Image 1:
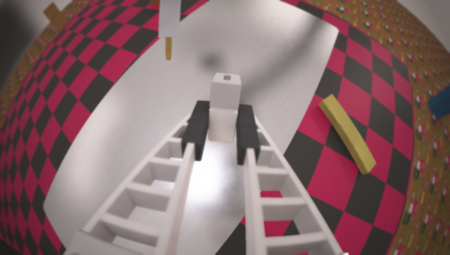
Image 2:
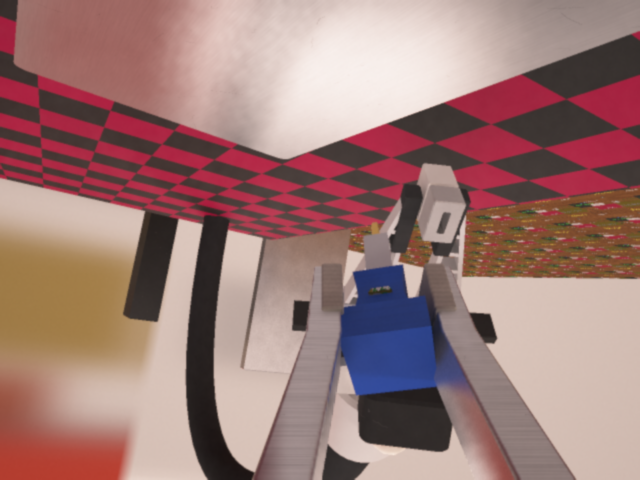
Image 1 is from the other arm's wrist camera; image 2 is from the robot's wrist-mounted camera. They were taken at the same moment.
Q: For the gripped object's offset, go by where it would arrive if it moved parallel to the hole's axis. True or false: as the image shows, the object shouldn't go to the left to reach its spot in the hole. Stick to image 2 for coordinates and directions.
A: True
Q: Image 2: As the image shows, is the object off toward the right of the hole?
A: No
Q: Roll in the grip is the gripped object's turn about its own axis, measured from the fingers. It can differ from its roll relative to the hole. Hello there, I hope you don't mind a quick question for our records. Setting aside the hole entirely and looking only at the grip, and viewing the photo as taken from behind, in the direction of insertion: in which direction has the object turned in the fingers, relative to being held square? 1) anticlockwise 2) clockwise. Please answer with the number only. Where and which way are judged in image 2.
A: 1
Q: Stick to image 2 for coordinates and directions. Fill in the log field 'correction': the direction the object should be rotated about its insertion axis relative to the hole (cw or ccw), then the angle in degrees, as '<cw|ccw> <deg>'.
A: cw 19
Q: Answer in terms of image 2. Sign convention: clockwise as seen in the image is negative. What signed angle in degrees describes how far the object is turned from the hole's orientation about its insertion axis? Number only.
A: 19
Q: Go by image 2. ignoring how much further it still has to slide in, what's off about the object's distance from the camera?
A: it's too close
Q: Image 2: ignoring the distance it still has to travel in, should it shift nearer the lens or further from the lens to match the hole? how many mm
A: further from the lens, 9.7 mm
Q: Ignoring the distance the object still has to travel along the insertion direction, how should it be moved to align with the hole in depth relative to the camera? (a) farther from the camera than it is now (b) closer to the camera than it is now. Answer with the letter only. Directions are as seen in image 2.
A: a
